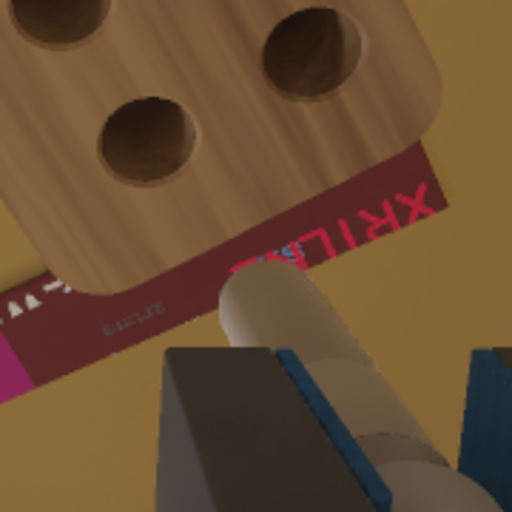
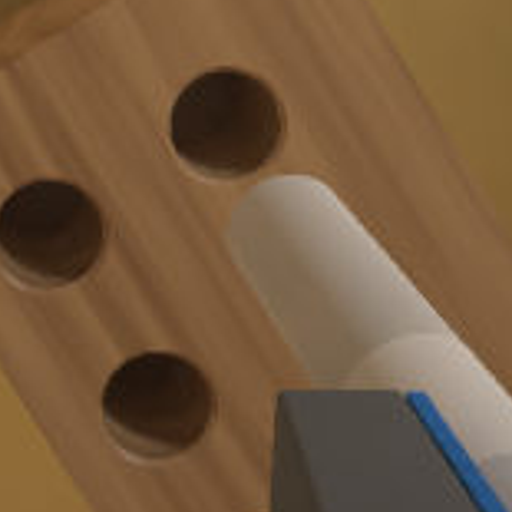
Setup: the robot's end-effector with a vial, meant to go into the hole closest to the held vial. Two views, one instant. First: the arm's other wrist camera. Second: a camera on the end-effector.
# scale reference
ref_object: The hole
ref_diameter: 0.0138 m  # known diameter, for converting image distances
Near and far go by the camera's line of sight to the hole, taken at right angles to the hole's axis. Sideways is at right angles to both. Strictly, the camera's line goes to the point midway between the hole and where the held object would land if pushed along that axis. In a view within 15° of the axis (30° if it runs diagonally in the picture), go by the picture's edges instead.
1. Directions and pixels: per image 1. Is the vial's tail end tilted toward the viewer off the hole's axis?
yes
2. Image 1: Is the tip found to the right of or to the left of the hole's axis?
right
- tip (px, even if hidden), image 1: (268, 305)
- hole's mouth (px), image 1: (149, 142)
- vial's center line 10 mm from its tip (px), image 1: (292, 345)
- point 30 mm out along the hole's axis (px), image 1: (212, 268)
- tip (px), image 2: (280, 222)
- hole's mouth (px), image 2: (226, 126)
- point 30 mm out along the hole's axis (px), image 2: (295, 191)
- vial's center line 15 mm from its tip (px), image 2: (352, 319)
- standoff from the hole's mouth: 37.9 mm
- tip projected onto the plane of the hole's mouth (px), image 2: (196, 133)
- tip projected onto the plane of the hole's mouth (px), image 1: (175, 137)
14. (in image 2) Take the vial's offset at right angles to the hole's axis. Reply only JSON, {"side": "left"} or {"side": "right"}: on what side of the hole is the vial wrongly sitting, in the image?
{"side": "left"}
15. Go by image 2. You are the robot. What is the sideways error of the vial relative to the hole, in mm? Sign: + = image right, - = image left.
-3.6 mm
